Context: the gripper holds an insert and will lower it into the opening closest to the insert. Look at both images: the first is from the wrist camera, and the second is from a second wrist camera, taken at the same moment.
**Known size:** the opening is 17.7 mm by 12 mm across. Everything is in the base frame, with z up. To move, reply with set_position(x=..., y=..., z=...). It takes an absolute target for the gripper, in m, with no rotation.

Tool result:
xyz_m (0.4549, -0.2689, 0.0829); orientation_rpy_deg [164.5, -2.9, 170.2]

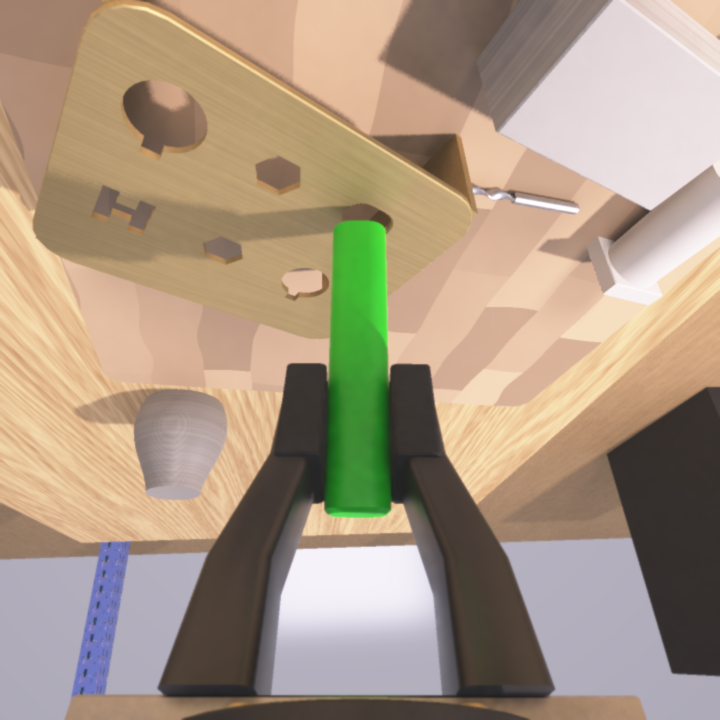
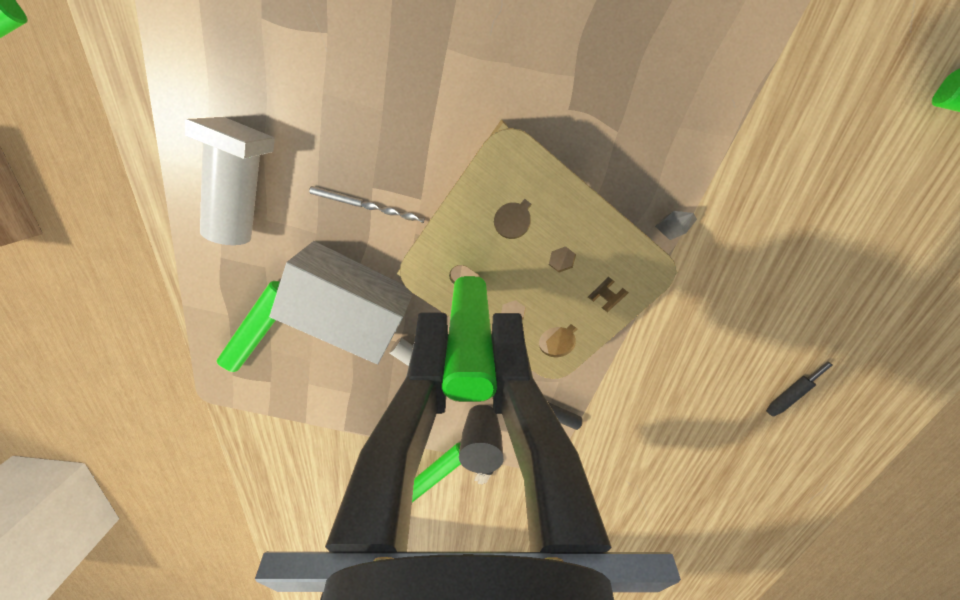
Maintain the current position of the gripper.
set_position(x=0.4549, y=-0.2689, z=0.0829)
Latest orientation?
[164.5, -2.9, 170.2]
